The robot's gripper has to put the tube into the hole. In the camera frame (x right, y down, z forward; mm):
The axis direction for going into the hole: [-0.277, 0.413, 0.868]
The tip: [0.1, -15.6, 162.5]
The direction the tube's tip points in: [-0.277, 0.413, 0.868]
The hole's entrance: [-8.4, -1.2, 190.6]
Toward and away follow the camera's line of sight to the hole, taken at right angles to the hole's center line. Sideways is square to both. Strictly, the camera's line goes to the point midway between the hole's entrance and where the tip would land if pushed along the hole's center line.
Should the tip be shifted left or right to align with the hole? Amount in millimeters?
right, 1 mm
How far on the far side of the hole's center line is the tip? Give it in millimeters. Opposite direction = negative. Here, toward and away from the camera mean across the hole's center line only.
1
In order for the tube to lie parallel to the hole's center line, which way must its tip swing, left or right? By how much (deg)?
0 degrees
